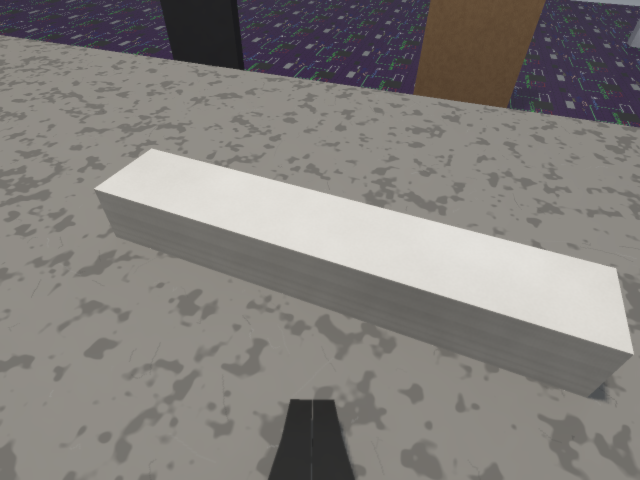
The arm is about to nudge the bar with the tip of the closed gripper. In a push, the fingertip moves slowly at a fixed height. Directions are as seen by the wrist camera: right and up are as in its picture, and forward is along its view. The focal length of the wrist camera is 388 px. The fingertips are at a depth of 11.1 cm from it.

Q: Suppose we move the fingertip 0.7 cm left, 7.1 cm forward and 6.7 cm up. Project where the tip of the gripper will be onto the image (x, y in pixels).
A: (301, 203)

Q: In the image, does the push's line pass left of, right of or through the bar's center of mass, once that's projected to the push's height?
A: Left of it

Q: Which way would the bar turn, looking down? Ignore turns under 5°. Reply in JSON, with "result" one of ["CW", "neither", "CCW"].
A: {"result": "CW"}

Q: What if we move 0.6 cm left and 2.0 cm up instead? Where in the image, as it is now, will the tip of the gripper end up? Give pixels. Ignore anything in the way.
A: (292, 342)
